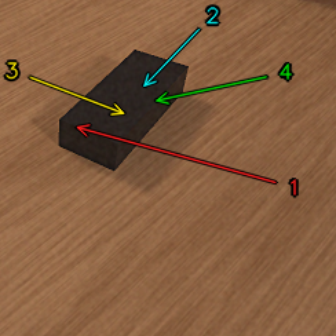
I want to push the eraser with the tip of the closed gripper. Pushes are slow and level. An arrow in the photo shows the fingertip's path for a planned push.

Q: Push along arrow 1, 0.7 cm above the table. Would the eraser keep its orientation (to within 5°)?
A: No
